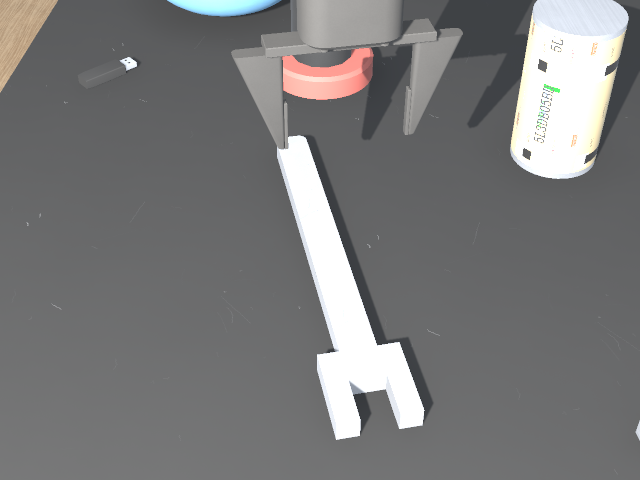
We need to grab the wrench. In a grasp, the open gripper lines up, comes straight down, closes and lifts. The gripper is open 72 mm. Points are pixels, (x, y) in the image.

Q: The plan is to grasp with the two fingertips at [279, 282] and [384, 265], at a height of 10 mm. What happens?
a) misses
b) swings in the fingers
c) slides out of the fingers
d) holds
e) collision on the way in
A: d
